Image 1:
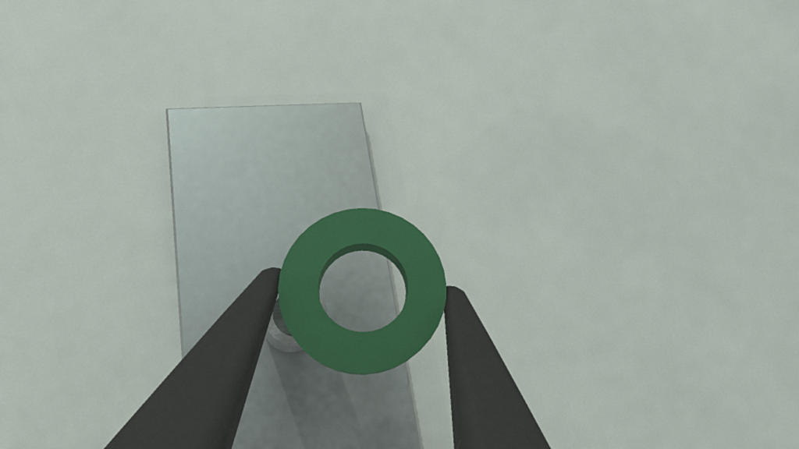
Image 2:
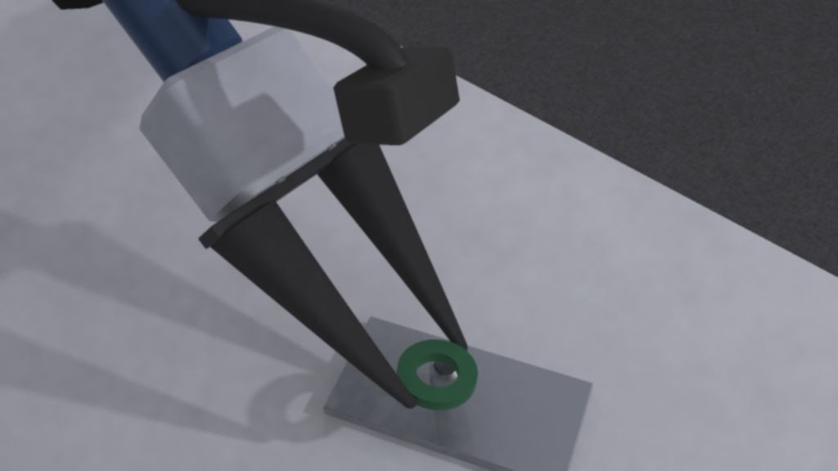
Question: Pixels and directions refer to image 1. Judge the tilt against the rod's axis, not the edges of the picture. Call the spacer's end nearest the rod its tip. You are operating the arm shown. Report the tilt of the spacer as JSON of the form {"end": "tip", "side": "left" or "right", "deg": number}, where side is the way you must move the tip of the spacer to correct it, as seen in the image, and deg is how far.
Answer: {"end": "tip", "side": "left", "deg": 9}
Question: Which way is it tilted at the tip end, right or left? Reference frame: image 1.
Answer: right
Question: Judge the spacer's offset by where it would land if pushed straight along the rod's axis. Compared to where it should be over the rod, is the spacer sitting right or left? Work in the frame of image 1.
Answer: right
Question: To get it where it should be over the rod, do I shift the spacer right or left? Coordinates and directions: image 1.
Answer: left
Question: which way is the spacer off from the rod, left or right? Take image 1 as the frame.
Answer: right
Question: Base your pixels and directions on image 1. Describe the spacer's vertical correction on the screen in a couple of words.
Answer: Move it down
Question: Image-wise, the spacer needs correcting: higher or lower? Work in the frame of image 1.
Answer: Lower
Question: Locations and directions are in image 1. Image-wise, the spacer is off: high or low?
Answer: High
